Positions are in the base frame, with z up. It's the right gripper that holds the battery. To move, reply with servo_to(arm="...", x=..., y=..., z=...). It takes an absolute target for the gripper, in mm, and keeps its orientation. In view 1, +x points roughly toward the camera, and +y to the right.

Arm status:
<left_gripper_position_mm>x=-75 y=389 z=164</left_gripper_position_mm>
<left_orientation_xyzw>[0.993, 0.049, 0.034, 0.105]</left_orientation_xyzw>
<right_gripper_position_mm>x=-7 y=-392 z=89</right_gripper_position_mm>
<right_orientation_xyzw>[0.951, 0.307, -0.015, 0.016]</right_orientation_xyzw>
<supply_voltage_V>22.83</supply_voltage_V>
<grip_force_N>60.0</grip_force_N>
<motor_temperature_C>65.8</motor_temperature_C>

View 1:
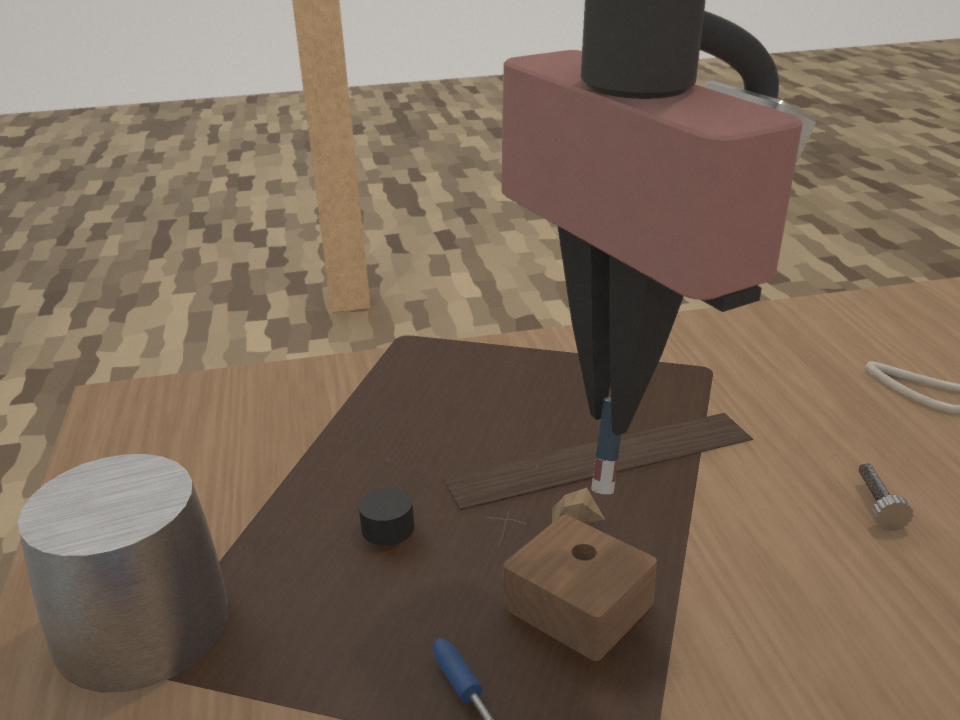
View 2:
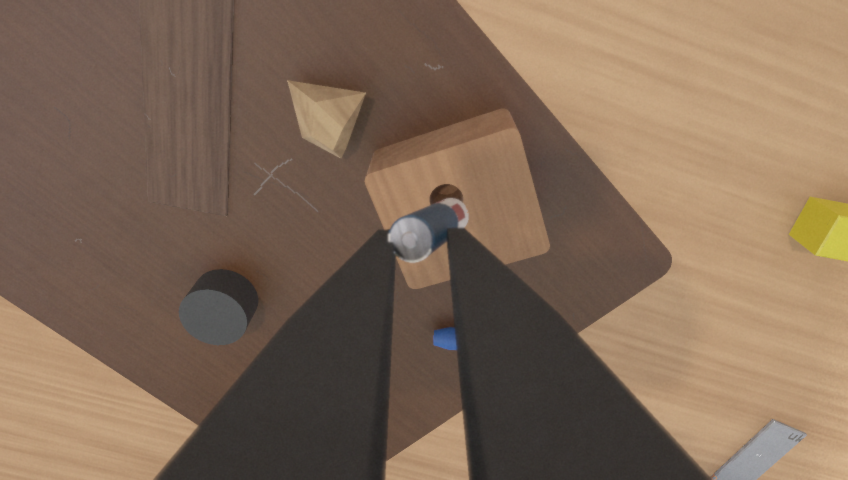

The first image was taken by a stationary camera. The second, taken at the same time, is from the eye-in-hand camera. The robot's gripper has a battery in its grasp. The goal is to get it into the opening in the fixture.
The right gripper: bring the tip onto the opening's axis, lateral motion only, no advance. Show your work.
Now at x=-7 y=-392 z=89
Move by x=4 y=-8 z=0
x: -7 + 4 = -3
y: -392 - 8 = -400
z: 89 + 0 = 89
=> servo_to(arm="right", x=-3, y=-400, z=89)
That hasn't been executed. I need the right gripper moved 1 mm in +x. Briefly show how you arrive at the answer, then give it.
Now at x=-7 y=-392 z=89
Move by x=1 y=0 z=0
x: -7 + 1 = -6
y: -392 + 0 = -392
z: 89 + 0 = 89
=> servo_to(arm="right", x=-6, y=-392, z=89)
